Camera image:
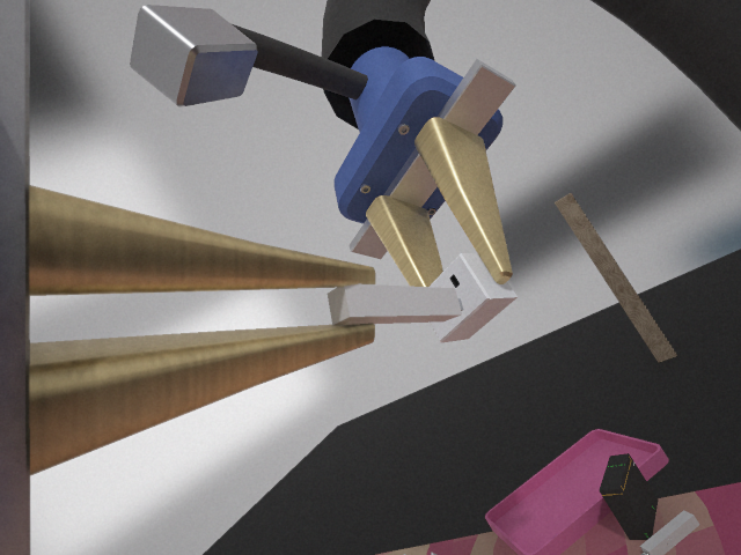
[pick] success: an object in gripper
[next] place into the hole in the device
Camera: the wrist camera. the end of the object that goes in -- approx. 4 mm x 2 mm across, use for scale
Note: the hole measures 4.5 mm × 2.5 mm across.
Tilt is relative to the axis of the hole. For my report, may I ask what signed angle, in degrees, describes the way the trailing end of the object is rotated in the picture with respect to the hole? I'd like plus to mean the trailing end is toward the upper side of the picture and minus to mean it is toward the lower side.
+3°
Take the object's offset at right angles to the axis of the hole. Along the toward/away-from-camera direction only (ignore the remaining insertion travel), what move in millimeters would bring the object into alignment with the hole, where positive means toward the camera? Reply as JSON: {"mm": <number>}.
{"mm": -6}
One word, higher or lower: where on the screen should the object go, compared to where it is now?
higher
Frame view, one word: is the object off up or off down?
down
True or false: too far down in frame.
True
